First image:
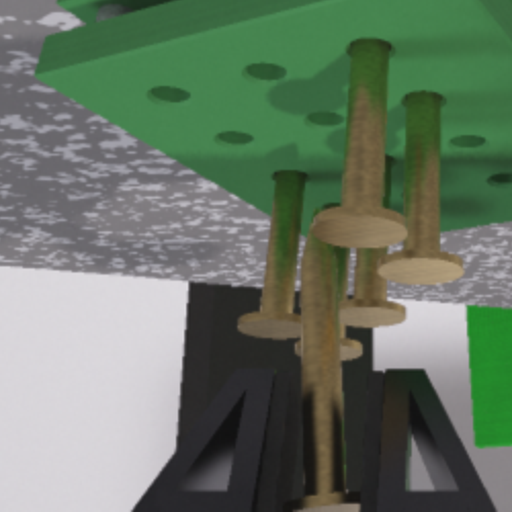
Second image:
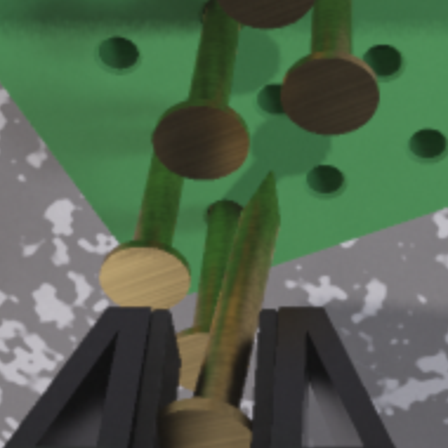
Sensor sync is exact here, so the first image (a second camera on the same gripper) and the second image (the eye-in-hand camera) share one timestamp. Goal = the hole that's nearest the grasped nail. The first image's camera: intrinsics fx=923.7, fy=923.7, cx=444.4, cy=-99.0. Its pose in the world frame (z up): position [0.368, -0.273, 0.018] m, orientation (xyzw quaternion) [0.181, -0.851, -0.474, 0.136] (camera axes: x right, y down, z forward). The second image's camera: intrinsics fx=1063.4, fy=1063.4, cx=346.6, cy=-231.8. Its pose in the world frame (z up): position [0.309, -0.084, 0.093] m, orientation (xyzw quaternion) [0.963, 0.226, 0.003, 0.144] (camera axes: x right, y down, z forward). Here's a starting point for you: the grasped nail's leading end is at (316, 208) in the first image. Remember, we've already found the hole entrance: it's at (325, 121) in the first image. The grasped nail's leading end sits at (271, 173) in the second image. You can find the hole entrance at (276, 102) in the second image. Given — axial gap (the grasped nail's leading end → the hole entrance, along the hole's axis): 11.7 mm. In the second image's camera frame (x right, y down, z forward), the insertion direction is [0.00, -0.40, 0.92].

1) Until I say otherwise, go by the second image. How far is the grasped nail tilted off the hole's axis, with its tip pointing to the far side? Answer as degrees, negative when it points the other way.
-1
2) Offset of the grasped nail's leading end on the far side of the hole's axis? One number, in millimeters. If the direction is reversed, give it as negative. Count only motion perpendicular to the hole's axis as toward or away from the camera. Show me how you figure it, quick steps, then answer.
The second image: tip at (271, 173), hole at (276, 102)
The first image: tip at (316, 208), hole at (325, 121)
Let g be the gap along the axis, d the offset away from the second image's camera, and s the offset to the right in the second image
s ≈ 0.2 mm
In the second image it looks 7.7 mm out along the axis: 0.66 g + 0.75 d = 7.7
In the first image it looks 10.6 mm out along the axis: 0.91 g - 0.42 d + 0.02 s = 10.6
Solving: g = 11.7 mm, d = 0.0 mm
Answer: 0.0
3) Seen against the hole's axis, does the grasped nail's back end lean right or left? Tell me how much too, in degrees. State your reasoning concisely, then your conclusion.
Tip at (271, 173)
30 mm back along its center line: (210, 427)
If it were straight, that would be at (249, 429)
The difference has a component of 39.1 px left
At about 11.4 px/mm, that's 39.1 / 11.4 = 3.4 mm
Its back end leans asin(3.4 / 30) = 7° that way, so its tip points right
Answer: left, 7°
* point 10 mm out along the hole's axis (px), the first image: (319, 195)
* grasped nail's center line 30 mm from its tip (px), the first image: (325, 491)
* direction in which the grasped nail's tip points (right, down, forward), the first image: [-0.11, -0.78, 0.62]
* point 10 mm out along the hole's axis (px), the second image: (270, 161)
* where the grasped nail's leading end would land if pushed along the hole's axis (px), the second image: (277, 102)
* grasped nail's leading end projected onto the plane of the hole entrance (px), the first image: (324, 121)
